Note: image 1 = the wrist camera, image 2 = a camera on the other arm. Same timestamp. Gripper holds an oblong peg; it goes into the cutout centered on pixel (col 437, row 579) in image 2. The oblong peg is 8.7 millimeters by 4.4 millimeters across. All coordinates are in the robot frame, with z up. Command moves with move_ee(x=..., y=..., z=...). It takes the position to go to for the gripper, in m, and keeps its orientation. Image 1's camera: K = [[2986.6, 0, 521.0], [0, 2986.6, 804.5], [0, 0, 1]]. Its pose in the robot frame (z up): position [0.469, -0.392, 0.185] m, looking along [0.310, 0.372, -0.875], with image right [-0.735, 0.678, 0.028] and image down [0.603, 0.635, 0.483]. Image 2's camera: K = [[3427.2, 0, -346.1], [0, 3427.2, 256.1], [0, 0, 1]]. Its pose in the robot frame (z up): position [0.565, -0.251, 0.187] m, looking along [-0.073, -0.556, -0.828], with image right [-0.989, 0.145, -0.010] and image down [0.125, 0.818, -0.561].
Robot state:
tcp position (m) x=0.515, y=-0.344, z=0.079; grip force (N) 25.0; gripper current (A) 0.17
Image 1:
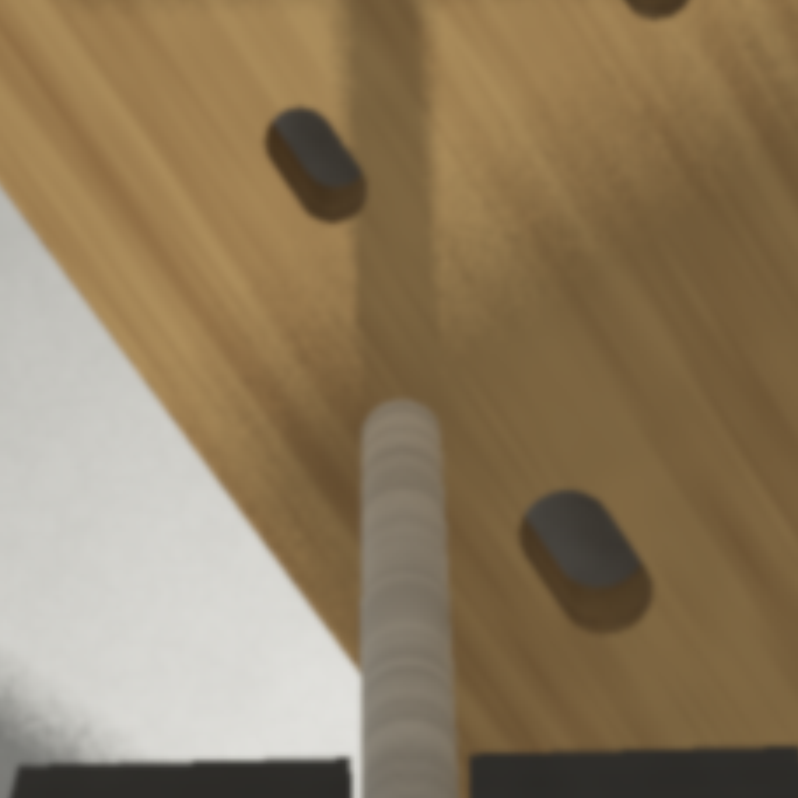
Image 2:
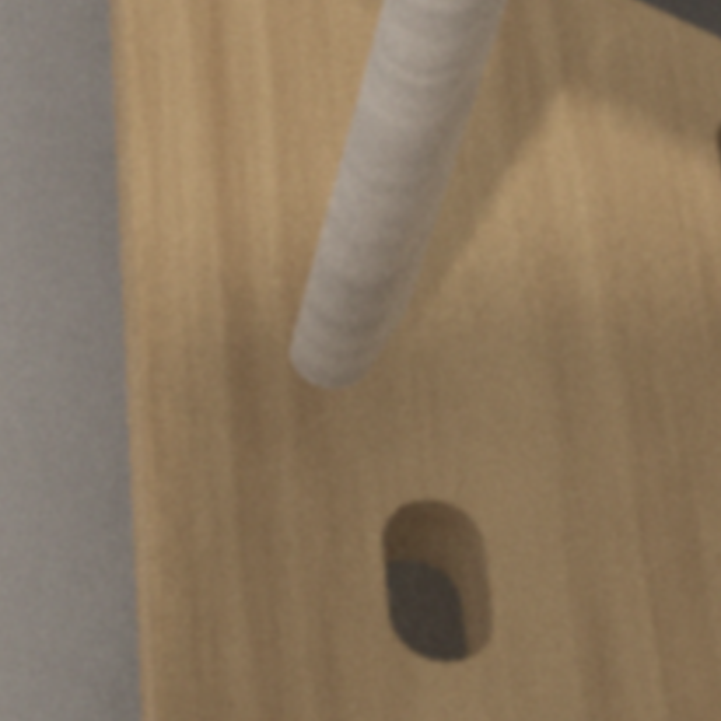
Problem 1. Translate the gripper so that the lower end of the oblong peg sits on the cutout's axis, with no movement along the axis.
move_ee(x=0.513, y=-0.331, z=0.079)
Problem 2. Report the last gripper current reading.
0.17 A
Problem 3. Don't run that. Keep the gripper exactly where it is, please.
move_ee(x=0.515, y=-0.344, z=0.079)
